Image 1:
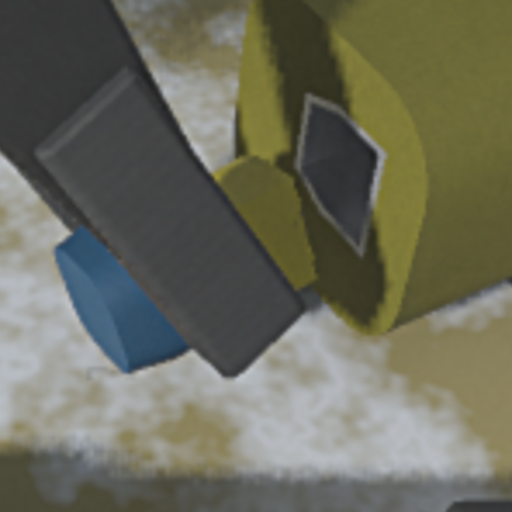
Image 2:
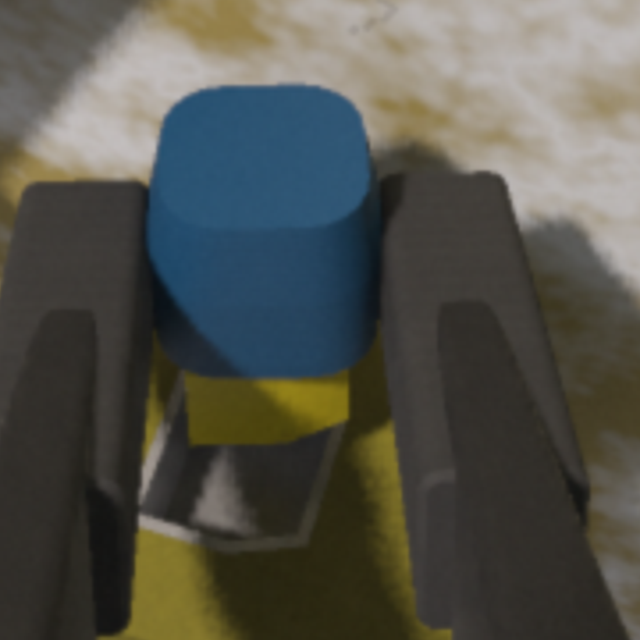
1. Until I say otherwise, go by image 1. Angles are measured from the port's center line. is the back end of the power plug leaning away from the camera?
yes

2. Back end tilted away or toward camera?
away

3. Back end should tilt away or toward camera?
toward

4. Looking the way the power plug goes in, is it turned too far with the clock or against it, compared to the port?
Against it

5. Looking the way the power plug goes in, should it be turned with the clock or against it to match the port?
With it

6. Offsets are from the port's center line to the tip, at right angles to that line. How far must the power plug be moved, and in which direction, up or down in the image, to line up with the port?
2.2 mm up

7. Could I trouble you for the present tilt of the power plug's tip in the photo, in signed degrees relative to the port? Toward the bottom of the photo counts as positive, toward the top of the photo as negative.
-6.6°

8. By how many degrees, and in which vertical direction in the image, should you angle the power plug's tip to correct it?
6.6° down

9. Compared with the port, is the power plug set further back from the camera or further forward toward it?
Further back

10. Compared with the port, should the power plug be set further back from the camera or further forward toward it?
Further forward
